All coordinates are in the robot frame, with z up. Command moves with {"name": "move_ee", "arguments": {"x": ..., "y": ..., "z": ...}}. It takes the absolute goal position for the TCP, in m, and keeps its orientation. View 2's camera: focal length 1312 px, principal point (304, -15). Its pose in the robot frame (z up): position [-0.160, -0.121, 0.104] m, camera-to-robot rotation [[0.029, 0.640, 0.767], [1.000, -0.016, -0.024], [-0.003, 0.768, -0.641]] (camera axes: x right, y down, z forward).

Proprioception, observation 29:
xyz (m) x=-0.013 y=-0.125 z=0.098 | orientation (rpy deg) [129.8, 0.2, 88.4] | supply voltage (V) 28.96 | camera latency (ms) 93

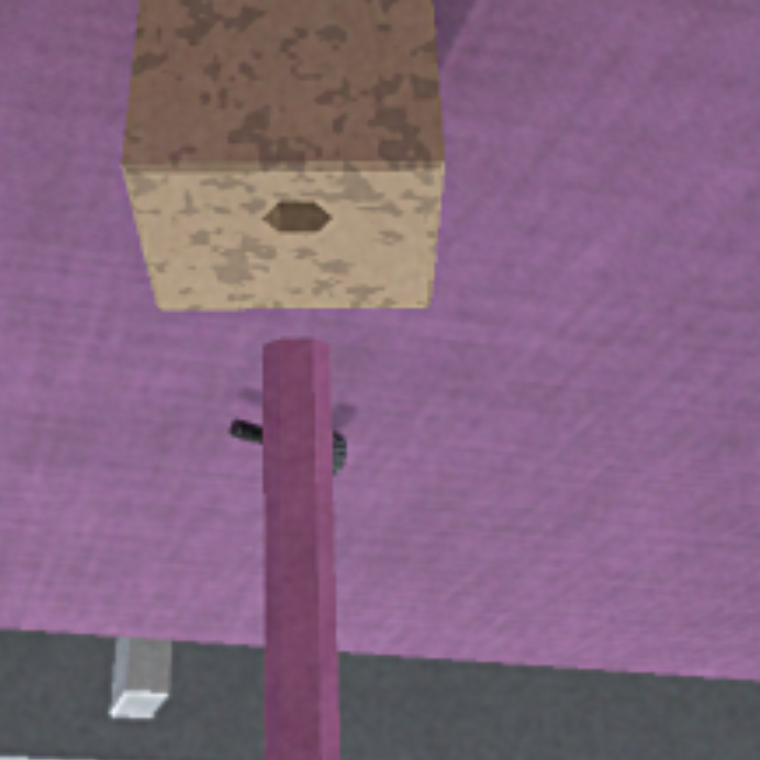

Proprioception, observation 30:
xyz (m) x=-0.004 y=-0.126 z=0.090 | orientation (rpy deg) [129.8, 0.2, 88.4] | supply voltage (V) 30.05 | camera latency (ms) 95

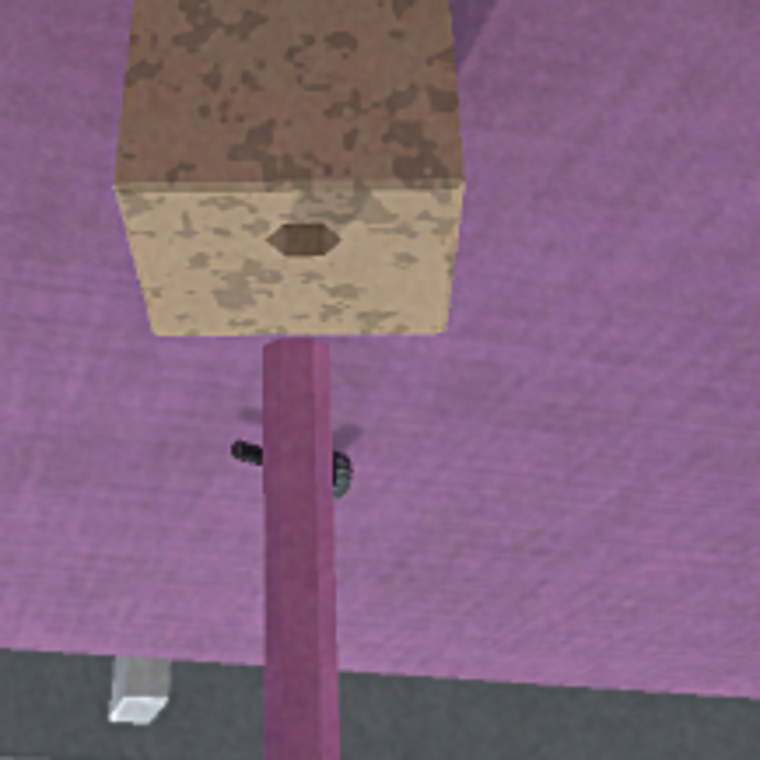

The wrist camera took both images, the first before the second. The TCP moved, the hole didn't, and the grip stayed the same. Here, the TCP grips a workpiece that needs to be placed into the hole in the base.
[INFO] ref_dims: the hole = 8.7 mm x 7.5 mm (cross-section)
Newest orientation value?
[129.8, 0.2, 88.4]

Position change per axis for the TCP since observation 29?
x=0.009 y=-0.001 z=-0.008
